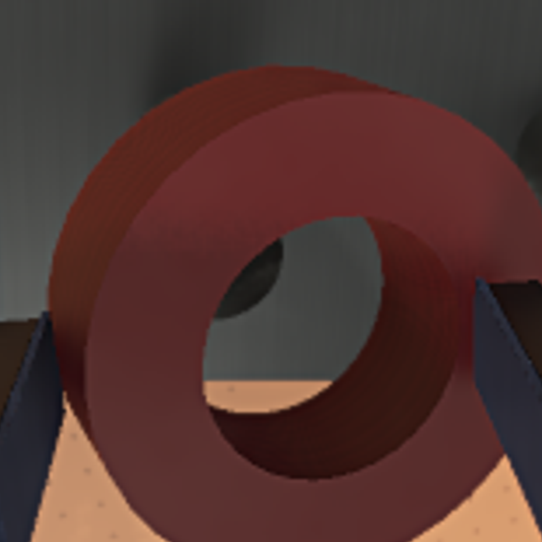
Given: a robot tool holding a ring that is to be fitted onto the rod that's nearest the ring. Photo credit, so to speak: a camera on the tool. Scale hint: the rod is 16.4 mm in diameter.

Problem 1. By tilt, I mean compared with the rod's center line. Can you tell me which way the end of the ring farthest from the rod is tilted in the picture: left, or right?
Right
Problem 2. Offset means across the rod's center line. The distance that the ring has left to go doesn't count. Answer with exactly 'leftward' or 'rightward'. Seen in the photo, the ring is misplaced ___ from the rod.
rightward
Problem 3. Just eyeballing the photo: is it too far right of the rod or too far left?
It's too far right.
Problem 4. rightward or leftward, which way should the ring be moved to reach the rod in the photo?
leftward
